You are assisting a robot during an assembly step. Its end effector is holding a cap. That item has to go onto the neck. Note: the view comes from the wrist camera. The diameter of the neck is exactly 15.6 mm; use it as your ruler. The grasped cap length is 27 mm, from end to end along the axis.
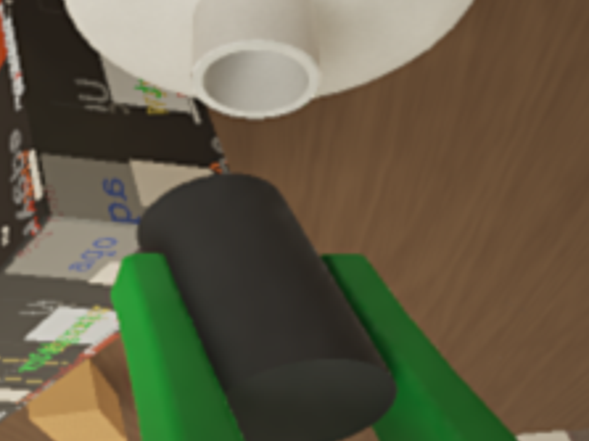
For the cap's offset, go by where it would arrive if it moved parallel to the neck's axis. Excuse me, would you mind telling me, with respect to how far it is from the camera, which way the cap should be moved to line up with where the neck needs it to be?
Nearer the camera

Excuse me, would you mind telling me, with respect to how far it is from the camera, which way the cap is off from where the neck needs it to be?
Too far from the camera

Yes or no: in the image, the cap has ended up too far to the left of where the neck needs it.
Yes

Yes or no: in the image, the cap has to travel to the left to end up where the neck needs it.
No

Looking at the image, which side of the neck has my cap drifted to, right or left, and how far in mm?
Left, 5.5 mm

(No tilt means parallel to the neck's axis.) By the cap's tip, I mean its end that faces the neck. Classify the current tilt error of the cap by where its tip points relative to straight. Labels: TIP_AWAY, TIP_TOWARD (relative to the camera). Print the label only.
TIP_AWAY

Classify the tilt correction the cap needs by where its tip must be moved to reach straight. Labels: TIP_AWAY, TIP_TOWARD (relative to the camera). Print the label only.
TIP_TOWARD

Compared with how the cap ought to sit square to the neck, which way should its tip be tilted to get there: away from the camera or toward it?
Toward it

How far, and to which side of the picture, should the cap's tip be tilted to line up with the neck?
20° to the right

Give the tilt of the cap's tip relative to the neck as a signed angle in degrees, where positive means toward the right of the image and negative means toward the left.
-20°

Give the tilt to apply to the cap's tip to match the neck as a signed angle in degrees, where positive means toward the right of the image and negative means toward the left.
+20°
